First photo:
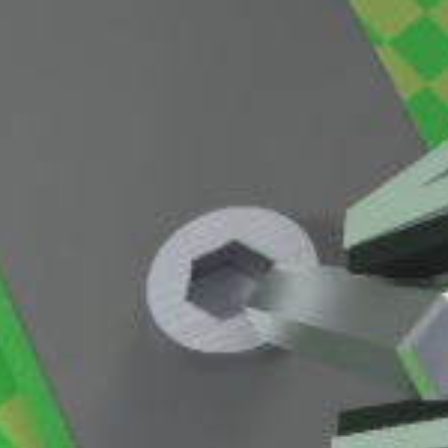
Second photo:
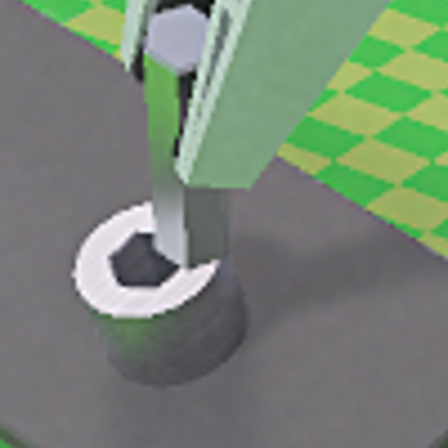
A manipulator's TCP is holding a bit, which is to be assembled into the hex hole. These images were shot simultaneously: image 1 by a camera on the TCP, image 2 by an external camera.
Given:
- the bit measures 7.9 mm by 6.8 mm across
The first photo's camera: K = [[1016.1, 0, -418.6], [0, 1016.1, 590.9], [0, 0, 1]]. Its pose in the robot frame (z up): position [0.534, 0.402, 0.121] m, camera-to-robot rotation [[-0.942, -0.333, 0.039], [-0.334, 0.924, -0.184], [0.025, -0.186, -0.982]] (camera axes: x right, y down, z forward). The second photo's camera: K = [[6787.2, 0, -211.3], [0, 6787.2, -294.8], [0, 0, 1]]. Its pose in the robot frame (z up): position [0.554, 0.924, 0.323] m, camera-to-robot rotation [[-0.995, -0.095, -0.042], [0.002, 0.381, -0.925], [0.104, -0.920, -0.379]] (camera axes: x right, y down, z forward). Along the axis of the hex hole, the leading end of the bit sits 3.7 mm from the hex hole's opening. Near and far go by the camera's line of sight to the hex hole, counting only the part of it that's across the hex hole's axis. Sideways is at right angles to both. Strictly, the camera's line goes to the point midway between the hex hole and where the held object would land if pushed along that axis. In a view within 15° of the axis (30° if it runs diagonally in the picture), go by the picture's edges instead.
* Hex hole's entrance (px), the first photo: (229, 280)
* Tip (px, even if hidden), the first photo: (288, 303)
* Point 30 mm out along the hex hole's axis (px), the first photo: (273, 172)
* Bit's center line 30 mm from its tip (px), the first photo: (414, 332)
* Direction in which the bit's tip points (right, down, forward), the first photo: [0.32, -0.32, 0.89]
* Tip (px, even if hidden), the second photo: (193, 238)
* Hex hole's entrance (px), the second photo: (148, 259)
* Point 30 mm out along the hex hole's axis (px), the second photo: (63, 50)
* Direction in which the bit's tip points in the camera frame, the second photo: [0.07, 0.54, 0.84]
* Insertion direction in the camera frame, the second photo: [0.30, 0.71, 0.63]
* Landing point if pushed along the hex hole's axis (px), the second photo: (203, 263)
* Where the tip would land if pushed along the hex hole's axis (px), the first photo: (282, 312)
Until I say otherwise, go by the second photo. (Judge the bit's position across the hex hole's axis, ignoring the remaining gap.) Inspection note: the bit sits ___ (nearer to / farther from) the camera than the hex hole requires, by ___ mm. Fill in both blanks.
Nearer to, 3 mm
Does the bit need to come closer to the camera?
No.
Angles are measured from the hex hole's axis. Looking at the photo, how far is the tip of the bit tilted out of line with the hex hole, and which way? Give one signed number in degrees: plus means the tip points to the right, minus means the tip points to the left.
-9°
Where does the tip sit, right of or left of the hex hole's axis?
Right
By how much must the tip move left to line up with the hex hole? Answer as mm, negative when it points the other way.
5
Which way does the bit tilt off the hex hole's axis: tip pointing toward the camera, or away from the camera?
Away
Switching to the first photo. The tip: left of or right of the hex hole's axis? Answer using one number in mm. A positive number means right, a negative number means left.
6
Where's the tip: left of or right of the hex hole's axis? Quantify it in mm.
Right, 6 mm
